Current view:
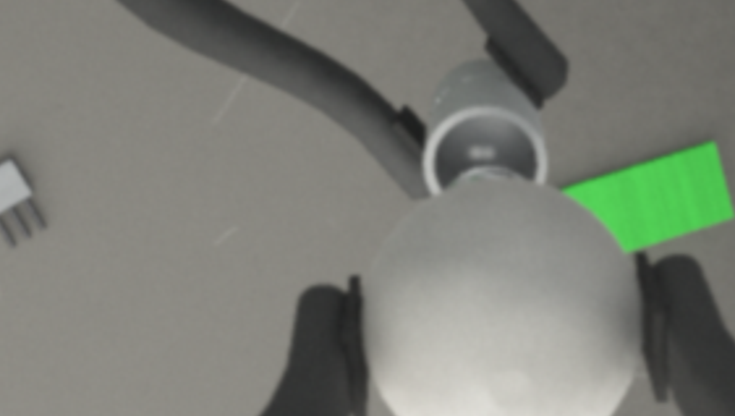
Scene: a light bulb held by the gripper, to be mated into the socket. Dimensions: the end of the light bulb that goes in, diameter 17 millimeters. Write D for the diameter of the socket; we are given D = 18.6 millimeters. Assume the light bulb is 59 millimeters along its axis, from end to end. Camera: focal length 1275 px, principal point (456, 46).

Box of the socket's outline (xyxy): [433, 115, 537, 213]
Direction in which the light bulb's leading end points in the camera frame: [-0.02, -0.25, 0.97]
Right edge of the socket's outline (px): (538, 164)
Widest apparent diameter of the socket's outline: 105 px
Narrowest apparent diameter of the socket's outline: 99 px
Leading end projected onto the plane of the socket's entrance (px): (488, 187)
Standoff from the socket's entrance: 11 mm
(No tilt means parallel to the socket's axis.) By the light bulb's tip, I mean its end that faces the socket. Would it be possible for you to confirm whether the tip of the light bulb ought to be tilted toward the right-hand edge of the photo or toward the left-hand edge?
It ought to be tilted toward the right-hand edge.
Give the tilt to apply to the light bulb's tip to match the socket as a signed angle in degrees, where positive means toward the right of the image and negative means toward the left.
+2.1°
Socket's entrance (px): (485, 165)
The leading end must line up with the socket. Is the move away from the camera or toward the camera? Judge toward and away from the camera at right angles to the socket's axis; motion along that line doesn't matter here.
Toward
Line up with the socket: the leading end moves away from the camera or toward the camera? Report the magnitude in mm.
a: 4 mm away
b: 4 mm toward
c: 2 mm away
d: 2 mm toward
b
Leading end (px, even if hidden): (489, 211)
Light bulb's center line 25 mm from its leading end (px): (496, 274)
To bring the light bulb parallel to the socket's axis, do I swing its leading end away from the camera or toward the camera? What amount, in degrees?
Toward, 0.3 deg
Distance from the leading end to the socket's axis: 4 mm
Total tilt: 2.1 deg
